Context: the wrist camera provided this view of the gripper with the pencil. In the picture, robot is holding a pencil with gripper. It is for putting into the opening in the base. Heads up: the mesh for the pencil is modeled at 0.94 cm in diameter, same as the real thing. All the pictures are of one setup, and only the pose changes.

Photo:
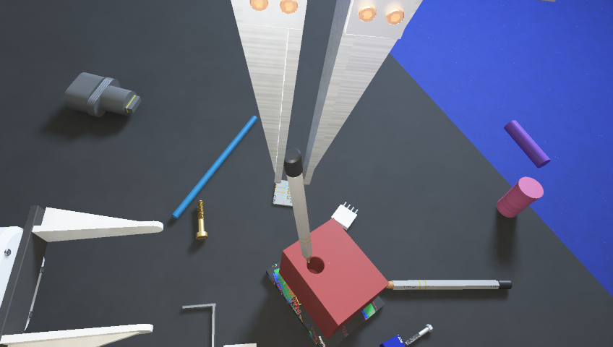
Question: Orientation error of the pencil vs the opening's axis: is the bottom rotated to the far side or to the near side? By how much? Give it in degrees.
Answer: far side, 4°
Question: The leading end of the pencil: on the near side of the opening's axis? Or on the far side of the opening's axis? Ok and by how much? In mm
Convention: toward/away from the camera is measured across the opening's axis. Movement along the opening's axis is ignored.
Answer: near side, 4.3 mm
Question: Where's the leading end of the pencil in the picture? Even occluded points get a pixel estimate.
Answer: [308, 262]
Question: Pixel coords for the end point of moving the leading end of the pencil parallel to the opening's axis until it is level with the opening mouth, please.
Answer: [307, 267]
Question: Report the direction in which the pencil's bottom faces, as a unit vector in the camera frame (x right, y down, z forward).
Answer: [0.06, 0.55, 0.83]
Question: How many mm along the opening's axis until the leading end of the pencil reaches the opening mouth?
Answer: 10.4 mm

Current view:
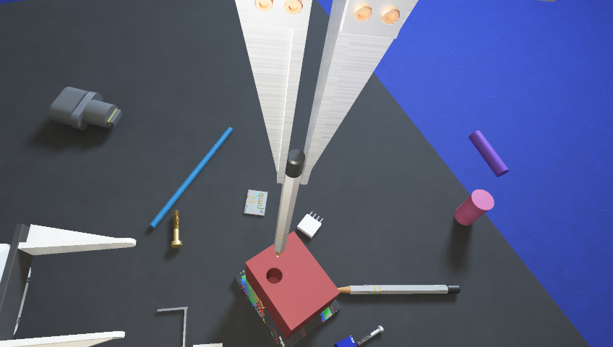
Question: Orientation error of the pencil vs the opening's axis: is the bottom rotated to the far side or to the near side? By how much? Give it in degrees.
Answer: 0°
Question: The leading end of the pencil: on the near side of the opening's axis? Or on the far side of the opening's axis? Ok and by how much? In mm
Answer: 0.0 mm
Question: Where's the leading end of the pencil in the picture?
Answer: [277, 256]
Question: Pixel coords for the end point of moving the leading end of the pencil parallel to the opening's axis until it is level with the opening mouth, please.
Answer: [274, 275]
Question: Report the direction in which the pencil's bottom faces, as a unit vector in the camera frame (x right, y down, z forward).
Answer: [-0.12, 0.52, 0.85]
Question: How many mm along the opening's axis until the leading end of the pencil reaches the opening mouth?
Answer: Unclear from this far: roughly 30 to 68 mm. A closer look would settle it.
